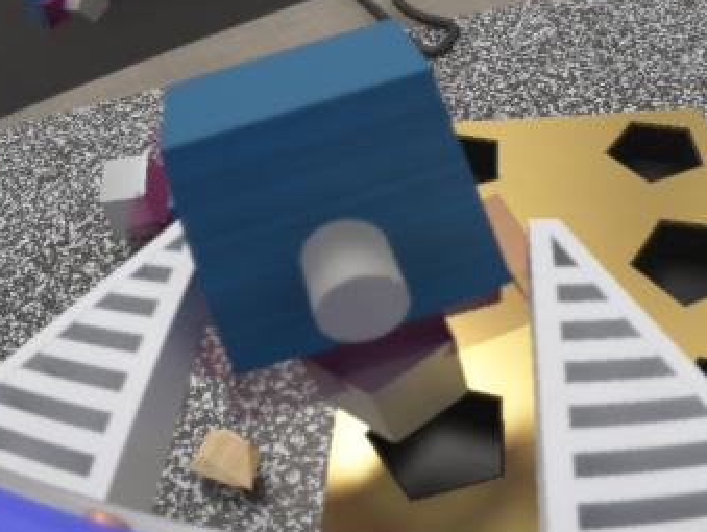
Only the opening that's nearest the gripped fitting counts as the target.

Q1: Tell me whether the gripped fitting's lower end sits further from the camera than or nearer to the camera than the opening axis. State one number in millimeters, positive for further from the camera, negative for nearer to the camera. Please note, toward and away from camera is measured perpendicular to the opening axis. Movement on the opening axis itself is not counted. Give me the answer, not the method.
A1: +4.2

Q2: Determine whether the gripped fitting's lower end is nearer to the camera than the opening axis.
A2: no

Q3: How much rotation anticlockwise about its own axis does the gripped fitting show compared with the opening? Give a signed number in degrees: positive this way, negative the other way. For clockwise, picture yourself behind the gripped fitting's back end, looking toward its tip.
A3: +22

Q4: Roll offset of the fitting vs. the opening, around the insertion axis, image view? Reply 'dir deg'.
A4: ccw 22

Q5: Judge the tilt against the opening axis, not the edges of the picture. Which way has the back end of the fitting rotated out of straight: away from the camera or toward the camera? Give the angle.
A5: Away from the camera, 2°

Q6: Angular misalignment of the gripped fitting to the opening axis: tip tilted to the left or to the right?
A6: right

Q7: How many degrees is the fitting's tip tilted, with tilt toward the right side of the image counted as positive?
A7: 3°
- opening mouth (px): (439, 435)
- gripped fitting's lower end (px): (397, 380)
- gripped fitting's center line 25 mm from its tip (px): (364, 301)
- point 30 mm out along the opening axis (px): (420, 362)
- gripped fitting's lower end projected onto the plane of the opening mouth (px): (411, 425)
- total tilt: 4 degrees
